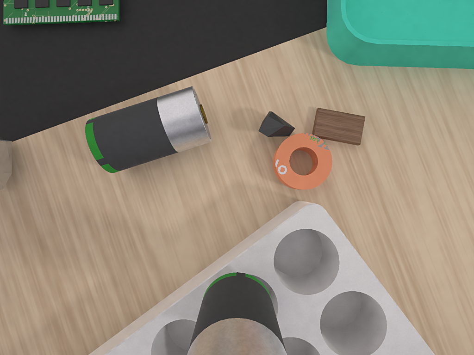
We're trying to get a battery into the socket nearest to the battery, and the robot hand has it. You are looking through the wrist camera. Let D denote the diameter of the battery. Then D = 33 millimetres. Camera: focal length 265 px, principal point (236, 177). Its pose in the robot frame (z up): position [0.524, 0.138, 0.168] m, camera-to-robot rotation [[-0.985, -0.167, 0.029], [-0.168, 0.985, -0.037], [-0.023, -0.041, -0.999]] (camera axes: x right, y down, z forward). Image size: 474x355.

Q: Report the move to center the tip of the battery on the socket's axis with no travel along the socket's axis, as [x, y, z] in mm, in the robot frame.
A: [-4.7, 4.1, 0.0]

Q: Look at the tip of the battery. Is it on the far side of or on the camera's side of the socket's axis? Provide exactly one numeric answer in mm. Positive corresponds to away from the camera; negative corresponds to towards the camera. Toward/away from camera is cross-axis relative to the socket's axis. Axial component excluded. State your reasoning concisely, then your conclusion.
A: Tip at (237, 307), socket at (245, 307)
Gap along the axis ≈ 11.2 mm
Pushed straight in, it lands at (237, 297)
Its miss has a component of 9.6 px towards the camera
Scale that way ≈ 2.0 px/mm
Offset = 9.6 / 2.0 = 4.8 mm
So: -4.8

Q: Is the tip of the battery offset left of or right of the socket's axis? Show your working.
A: Tip at (237, 307), socket at (245, 307)
Gap along the axis ≈ 11.2 mm
Pushed straight in, it lands at (237, 297)
Its miss has a component of 7.9 px left
Scale that way ≈ 1.96 px/mm
Offset = 7.9 / 1.96 = 4.0 mm
So: Left

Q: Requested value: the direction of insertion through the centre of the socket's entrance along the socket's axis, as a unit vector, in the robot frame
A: [0.00, 0.00, -1.00]

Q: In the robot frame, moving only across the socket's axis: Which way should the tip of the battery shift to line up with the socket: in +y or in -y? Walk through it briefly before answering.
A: Move right ≈ 4.0 mm, along [-0.99, -0.15, 0.00]
Move away from the camera ≈ 4.8 mm, along [-0.15, 0.99, 0.00]
y: 4.0 × -0.15 + 4.8 × 0.99 = 4.2 mm
So: +y

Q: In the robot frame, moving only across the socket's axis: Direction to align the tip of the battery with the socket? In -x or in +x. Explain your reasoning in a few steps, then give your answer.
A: Move right ≈ 4.0 mm, along [-0.99, -0.15, 0.00]
Move away from the camera ≈ 4.8 mm, along [-0.15, 0.99, 0.00]
x: 4.0 × -0.99 + 4.8 × -0.15 = -4.7 mm
So: -x
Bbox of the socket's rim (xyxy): [212, 274, 278, 340]
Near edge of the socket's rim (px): (245, 274)
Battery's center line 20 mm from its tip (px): (237, 332)
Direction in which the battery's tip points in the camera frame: [0.00, 0.00, 1.00]
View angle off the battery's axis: 26 degrees
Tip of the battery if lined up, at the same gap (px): (245, 317)
